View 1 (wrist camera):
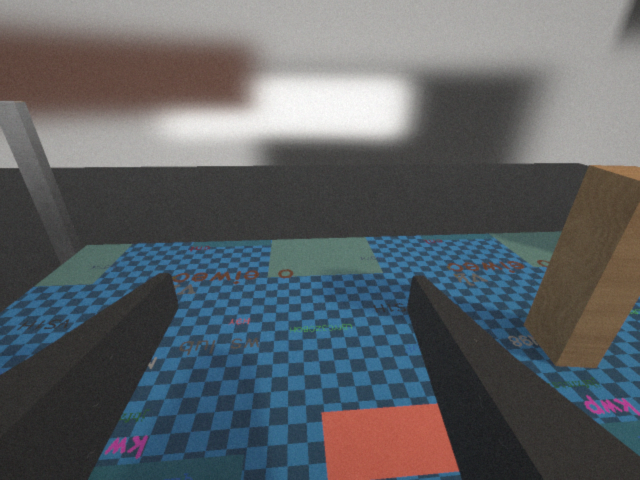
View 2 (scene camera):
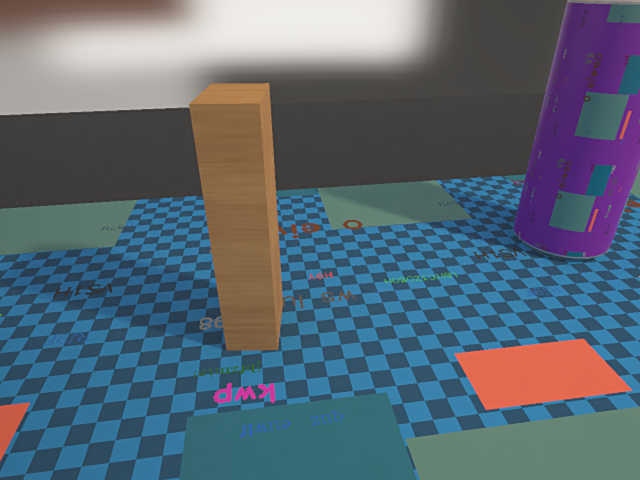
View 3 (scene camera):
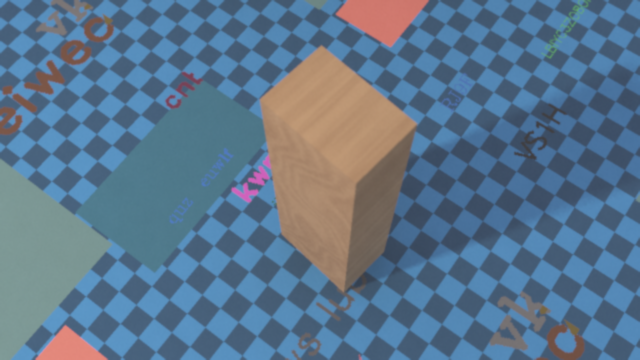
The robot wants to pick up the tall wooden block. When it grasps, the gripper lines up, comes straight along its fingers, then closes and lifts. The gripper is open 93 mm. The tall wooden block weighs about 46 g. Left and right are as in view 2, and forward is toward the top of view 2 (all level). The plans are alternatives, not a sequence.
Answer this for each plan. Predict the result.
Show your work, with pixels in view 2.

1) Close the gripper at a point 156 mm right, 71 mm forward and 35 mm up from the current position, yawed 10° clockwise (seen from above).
Open fingertips: (138, 89) and (366, 92)
Their height above the table: 101 mm
Way in: clear.
The fingers overlap it by 42 mm from their tips.
Width at the pads: 25 mm
Once gripped, the pads press on it head-on.
Weight: about 46 g
Center of mass: (246, 225)
The pads can hold that.
Answer: It's held firmly, and lifts cleanly.

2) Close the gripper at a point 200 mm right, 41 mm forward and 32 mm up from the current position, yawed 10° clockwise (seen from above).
Open fingertips: (235, 111) and (508, 117)
Their height above the table: 99 mm
Way in: a finger hits the tall wooden block at (216, 144).
Answer: A finger hits the tall wooden block on the way in.

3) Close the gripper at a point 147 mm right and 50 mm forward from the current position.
Open fingertips: (109, 195) and (345, 188)
Their height above the table: 66 mm
Way in: clear.
The fingers overlap it by 20 mm from their tips.
Width at the pads: 23 mm
Once gripped, the pads press on it head-on.
Weight: about 46 g
Center of mass: (246, 225)
The pads can hold that.
Answer: It's held firmly, and lifts cleanly.

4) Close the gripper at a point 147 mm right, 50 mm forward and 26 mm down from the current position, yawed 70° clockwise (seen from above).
Open fingertips: (212, 204) and (268, 311)
Their height above the table: 40 mm
Way in: clear.
The fingers overlap it by 12 mm from their tips.
They meet a corner or a slope.
That's too steep for friction to hold.
Answer: It slips out as the fingers close.
